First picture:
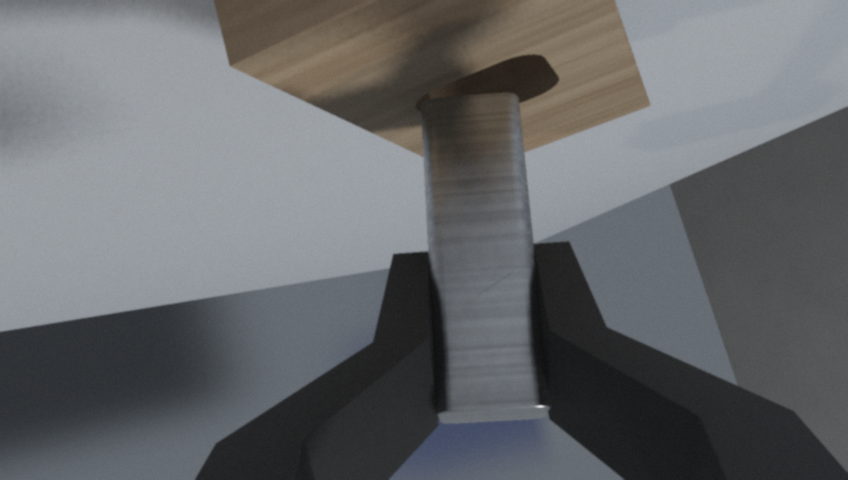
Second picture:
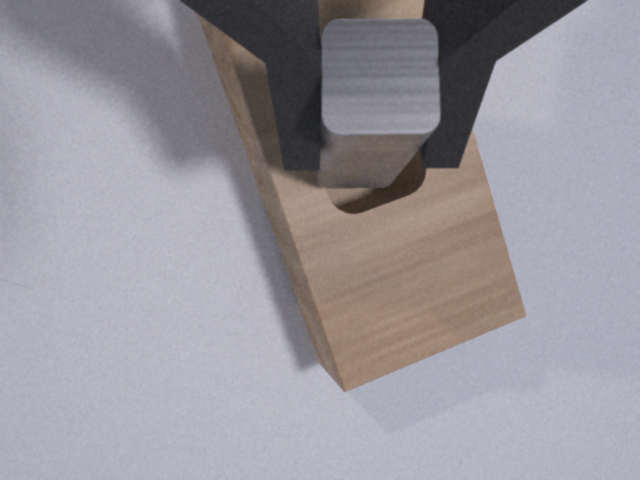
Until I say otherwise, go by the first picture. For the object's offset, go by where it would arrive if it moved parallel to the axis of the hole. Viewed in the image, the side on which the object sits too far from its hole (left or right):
Left
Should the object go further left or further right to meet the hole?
right
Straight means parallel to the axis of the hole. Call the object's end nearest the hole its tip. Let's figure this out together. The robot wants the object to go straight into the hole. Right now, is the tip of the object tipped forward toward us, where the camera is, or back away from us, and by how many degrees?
Back away from us, 12 degrees.
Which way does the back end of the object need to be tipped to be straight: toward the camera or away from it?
The back end needs to be tipped away from the camera.
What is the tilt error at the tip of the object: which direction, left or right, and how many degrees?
Right, 11°
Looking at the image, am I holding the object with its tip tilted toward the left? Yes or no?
No
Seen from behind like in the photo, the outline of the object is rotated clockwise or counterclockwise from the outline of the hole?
clockwise
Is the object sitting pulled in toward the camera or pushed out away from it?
Pulled in toward the camera, 1 mm.
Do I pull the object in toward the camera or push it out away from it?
Push it out away from the camera, 1 mm.
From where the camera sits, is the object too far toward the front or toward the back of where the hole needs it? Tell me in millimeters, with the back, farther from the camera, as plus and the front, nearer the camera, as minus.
-1 mm
